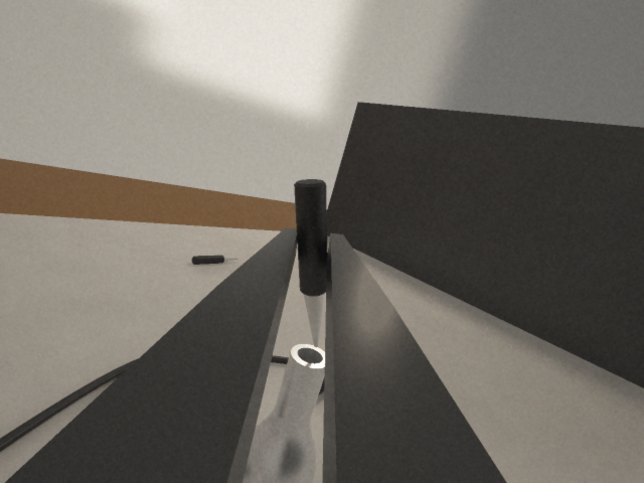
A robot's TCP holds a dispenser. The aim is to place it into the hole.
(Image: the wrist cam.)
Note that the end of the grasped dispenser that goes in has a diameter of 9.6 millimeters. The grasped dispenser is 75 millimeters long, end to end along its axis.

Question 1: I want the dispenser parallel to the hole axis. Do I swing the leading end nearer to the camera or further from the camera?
nearer
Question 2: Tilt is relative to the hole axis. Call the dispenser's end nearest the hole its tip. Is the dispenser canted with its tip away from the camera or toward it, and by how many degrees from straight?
Tip away from the camera, 10°
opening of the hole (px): [310, 355]
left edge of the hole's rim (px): [297, 351]
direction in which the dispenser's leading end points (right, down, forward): [0.02, 0.94, 0.35]
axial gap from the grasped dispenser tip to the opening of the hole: 5.1 mm
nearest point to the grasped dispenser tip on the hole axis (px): [313, 345]
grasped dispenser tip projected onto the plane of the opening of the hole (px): [313, 355]
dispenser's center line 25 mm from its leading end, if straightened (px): [331, 296]
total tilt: 18 degrees
